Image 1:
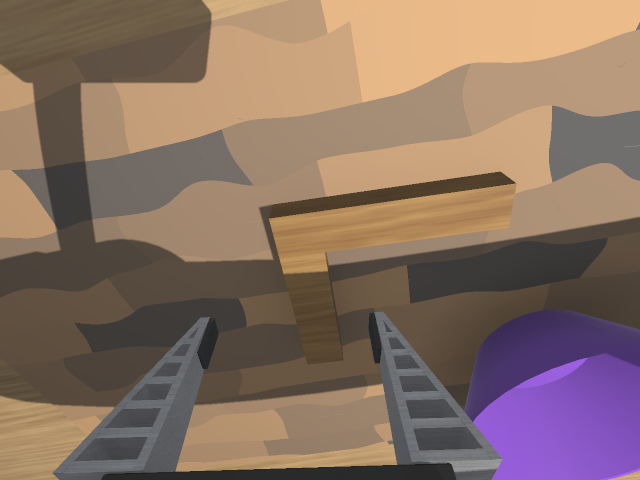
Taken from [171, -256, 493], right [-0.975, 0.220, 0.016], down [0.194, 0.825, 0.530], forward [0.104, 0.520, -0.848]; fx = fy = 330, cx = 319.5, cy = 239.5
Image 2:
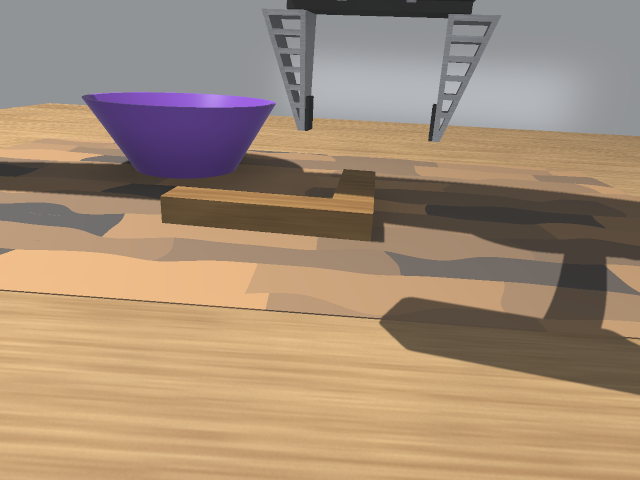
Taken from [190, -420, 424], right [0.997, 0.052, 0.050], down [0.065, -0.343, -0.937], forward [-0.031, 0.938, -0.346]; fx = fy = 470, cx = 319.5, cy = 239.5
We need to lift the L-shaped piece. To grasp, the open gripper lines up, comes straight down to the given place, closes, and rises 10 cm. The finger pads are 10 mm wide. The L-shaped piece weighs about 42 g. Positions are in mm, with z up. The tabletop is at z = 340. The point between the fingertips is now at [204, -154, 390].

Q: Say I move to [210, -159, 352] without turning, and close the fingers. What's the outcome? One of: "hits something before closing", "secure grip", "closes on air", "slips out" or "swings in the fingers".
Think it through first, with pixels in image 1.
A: Open fingertips: [221, 267] and [346, 263]
Their height above the table: 12 mm
Way in: clear.
The fingers overlap it by 3 mm from their tips.
Width at the pads: 23 mm
Once gripped, the pads press on it about 5° from head-on.
Weight: about 42 g
Center of mass: [353, 258], 26 mm horizontally from the middle of where it's gripped
The pads can hold that.
Answer: secure grip

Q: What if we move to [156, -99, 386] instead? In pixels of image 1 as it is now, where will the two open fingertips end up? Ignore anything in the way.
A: [348, 377] and [475, 373]

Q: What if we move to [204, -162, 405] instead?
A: [199, 340] and [371, 334]

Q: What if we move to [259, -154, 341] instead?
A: [150, 276] and [264, 273]
